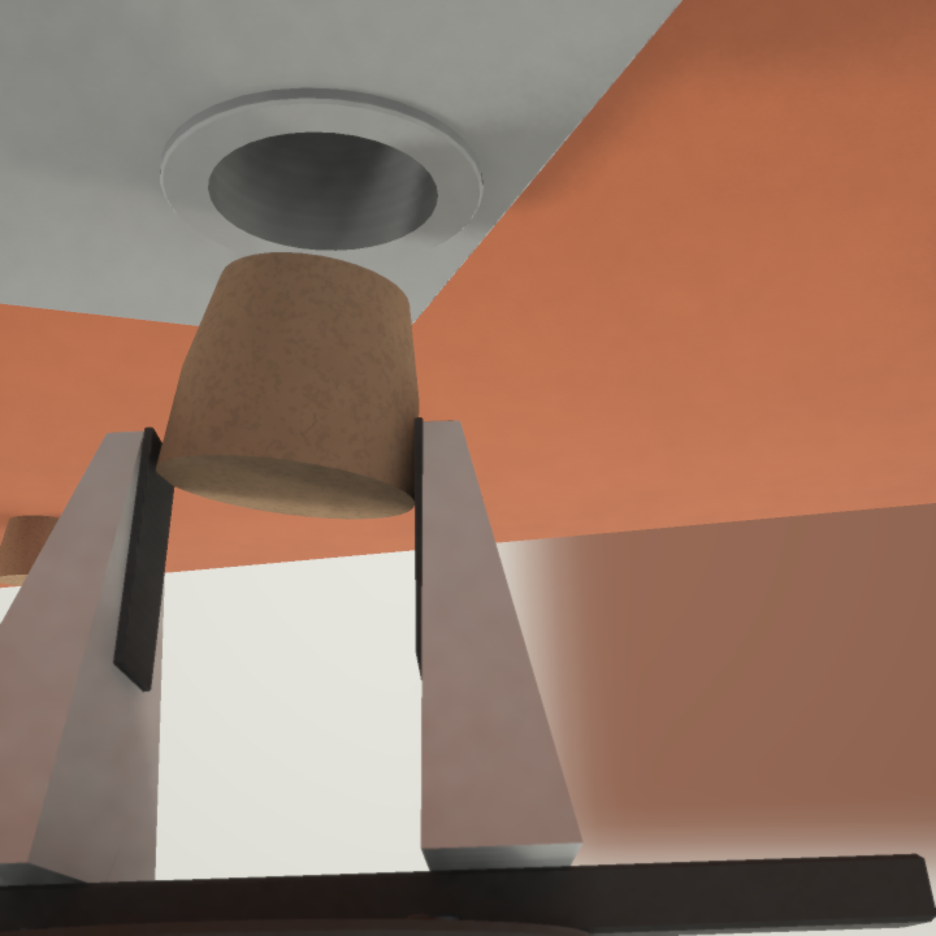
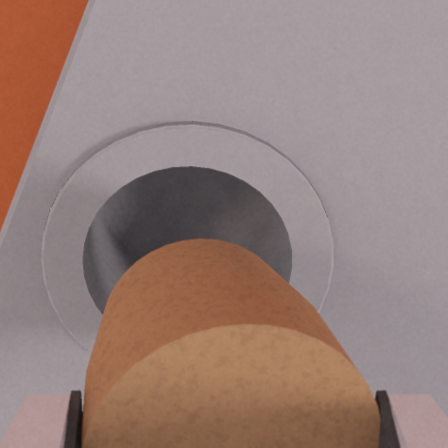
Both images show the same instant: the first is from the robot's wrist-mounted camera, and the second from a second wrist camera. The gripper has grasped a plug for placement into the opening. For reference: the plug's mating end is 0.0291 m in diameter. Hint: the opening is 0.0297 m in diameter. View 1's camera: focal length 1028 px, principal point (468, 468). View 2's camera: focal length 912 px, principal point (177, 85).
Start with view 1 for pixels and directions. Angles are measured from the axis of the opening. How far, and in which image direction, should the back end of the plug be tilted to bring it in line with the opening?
7.4° to the right

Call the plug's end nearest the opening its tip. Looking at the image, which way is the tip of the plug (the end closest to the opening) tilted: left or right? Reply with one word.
right

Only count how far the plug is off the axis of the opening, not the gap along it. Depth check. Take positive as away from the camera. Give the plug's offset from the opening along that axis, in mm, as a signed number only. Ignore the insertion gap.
-0.7

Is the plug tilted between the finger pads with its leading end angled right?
Yes

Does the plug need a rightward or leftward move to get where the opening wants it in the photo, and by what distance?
Rightward, 1.0 mm

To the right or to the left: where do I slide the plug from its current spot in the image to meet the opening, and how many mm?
To the right, 1.0 mm

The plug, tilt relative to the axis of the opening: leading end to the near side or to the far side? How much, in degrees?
Near side, 1.8°

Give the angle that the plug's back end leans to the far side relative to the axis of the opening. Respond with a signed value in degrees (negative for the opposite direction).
1.8
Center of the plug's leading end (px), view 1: (316, 295)
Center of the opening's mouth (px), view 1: (324, 197)
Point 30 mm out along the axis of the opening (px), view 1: (324, 415)
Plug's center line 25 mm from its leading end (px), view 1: (288, 486)
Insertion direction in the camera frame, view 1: [-0.03, -0.96, 0.26]
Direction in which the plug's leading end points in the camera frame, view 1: [0.10, -0.96, 0.25]
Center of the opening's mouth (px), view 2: (187, 263)
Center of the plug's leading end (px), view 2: (195, 323)
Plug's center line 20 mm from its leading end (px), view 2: (224, 424)
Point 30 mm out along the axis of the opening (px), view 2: (190, 395)
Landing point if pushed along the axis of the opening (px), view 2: (194, 268)
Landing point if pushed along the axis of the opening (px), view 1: (316, 194)
